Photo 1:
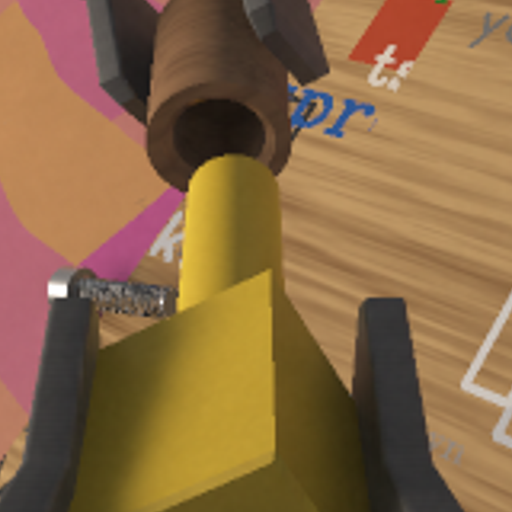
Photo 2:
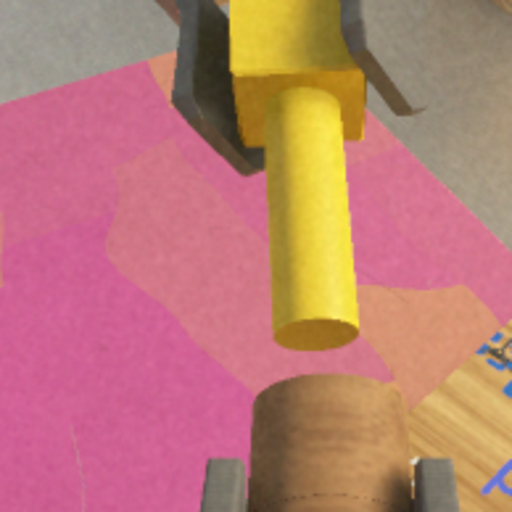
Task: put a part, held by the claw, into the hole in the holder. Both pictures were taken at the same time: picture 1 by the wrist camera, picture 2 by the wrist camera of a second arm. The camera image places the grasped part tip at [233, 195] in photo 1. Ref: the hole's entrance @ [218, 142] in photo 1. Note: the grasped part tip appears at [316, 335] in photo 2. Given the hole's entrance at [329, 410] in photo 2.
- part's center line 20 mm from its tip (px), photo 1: [231, 302]
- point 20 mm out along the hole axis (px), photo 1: [216, 260]
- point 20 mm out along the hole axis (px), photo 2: [329, 258]
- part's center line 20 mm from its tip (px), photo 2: [306, 186]
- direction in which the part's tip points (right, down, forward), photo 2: [0.07, 0.88, -0.47]
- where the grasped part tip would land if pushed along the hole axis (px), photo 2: [315, 413]
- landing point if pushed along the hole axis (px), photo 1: [233, 142]
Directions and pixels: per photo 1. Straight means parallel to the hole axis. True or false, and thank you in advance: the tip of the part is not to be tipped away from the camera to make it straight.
True
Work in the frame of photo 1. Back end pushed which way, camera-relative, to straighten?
Away from the camera.
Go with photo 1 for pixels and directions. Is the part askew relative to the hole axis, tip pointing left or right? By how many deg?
right, 0.8°
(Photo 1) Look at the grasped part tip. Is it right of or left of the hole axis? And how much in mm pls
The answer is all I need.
right, 1.7 mm
